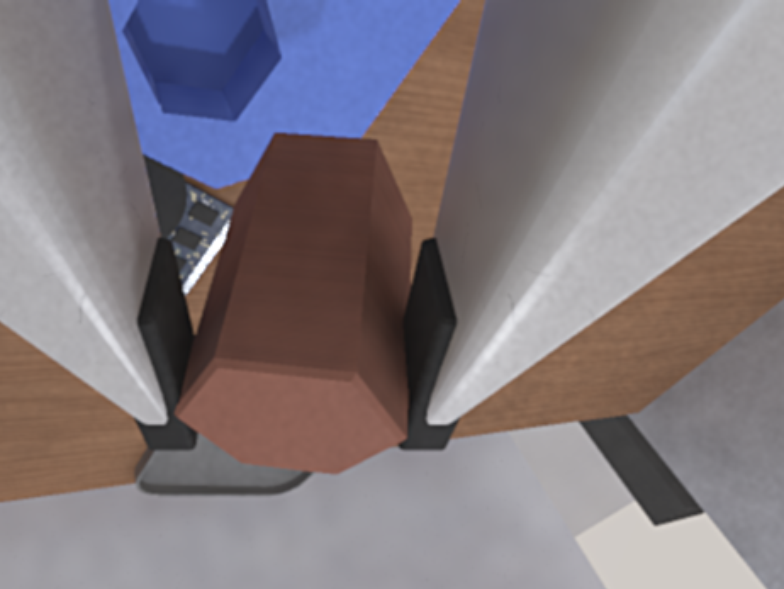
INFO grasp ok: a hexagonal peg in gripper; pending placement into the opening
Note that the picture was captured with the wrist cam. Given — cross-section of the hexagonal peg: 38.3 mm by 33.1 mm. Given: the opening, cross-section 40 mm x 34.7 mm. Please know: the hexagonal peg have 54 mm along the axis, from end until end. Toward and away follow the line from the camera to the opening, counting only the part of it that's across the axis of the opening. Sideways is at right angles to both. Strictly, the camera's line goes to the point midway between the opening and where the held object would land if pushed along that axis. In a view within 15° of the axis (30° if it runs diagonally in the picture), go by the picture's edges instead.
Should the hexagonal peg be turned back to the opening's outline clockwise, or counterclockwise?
clockwise
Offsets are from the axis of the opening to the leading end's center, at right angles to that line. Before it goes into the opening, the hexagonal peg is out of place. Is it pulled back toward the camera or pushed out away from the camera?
Pushed out
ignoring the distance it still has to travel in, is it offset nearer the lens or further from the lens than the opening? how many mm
further from the lens, 16.6 mm
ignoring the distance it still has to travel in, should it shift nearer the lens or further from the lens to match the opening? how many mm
nearer the lens, 16.6 mm
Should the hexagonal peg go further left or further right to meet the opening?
left
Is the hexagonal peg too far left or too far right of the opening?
right
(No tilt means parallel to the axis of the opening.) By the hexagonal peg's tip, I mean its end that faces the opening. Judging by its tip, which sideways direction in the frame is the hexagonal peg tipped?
Right
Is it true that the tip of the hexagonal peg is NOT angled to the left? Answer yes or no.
yes
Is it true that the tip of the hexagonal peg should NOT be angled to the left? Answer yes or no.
no
